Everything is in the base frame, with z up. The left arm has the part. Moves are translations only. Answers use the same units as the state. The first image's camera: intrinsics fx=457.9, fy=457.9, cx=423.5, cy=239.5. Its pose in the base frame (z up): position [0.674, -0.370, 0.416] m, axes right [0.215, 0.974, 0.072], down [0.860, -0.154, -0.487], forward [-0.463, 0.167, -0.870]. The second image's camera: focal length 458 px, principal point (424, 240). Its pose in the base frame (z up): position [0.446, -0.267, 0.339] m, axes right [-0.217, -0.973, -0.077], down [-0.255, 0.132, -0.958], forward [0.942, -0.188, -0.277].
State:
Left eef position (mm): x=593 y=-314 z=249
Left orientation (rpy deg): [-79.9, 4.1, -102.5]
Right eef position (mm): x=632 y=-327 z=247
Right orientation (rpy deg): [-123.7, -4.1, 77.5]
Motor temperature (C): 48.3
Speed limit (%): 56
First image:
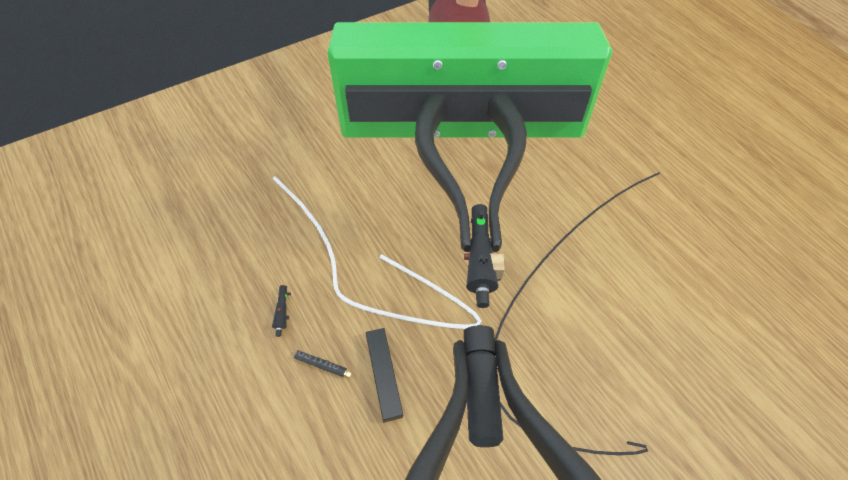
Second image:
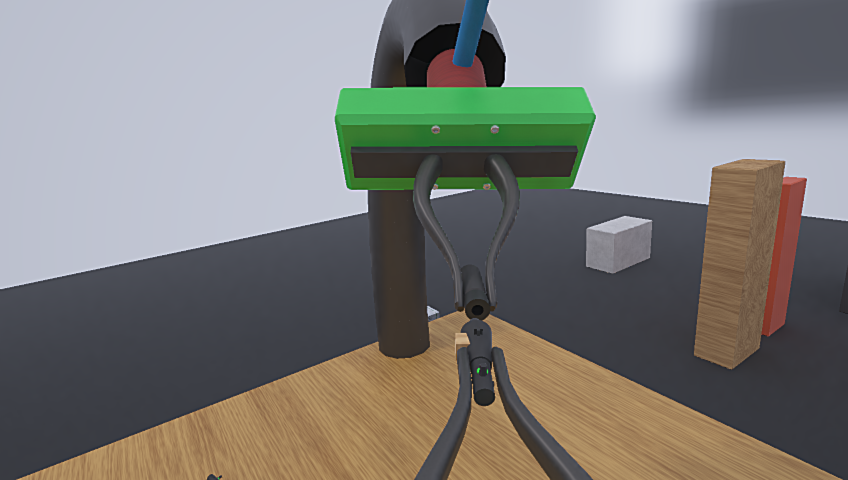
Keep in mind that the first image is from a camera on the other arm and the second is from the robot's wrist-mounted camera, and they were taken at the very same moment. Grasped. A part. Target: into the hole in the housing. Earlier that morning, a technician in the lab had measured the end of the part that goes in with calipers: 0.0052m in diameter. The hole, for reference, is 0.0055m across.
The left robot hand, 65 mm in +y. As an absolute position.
x=593 y=-249 z=249

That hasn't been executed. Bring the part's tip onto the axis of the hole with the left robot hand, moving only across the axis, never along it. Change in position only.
x=-1 y=-2 z=0
